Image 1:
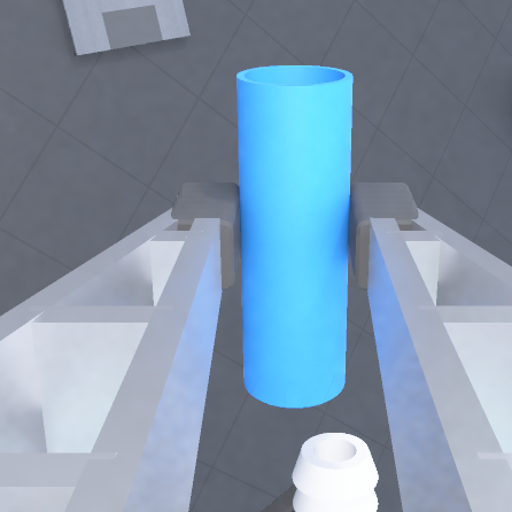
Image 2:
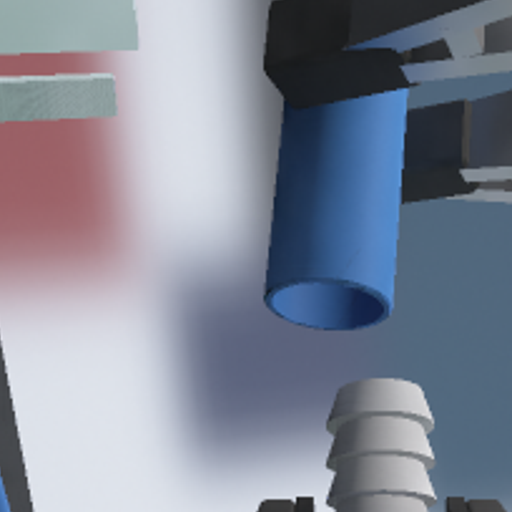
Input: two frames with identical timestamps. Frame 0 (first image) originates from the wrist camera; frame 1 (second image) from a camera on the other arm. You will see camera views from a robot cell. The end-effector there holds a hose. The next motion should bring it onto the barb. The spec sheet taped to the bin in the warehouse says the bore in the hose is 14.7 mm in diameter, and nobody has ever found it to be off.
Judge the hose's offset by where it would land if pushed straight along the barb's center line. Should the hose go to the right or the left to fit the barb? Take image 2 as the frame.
It should go to the right.
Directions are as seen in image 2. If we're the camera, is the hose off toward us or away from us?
toward us
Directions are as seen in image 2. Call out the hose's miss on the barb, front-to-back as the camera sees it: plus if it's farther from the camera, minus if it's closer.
-4.2 mm
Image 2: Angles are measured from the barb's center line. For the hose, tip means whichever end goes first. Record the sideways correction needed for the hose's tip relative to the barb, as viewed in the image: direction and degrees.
Right, 5°
